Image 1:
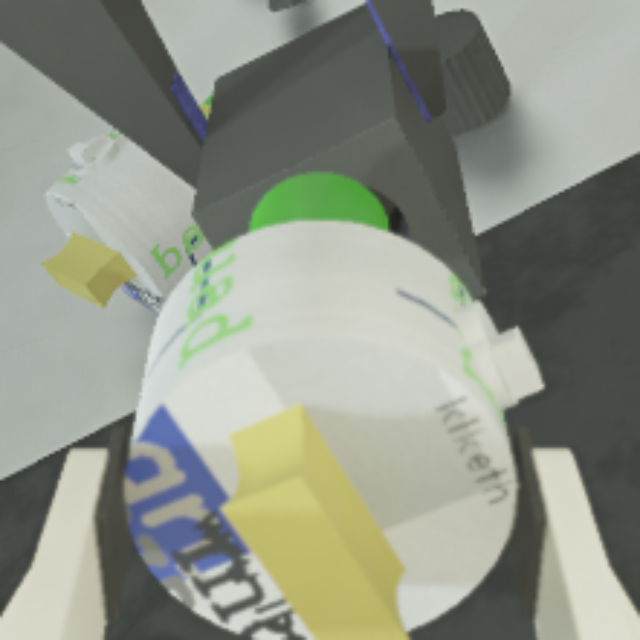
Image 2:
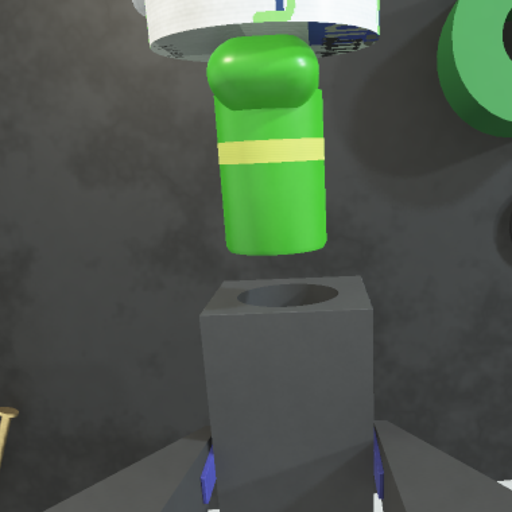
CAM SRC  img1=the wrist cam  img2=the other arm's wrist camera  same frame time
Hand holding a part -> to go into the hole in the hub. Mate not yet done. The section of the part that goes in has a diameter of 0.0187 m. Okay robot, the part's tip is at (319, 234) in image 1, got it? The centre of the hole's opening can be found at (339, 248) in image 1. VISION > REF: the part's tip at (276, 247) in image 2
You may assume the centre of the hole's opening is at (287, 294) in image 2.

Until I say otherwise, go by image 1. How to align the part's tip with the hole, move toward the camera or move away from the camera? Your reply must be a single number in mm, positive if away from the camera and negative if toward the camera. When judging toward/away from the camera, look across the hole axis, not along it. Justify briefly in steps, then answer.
Image 1: leading end at (319, 234), hole at (339, 248)
Image 2: leading end at (276, 247), hole at (287, 294)
Let g be the gap along the axis, d the offset away from image 1's camera, and s the offset to the right in image 1
s ≈ -2.7 mm
In image 1 it looks -2.0 mm out along the axis: 0.47 g + 0.89 d + 0.01 s = -2.0
In image 2 it looks 8.8 mm out along the axis: 0.98 g + 0.19 d + 0.11 s = 8.8
Solving: g = 10.8 mm, d = -7.9 mm
Answer: +7.9
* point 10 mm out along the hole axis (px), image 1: (340, 282)
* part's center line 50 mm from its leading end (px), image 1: (320, 460)
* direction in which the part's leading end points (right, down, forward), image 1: [0.00, -0.55, 0.84]
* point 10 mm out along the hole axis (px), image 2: (285, 245)
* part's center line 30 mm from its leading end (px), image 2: (266, 71)
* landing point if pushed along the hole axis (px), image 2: (280, 304)
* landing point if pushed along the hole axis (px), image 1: (319, 198)
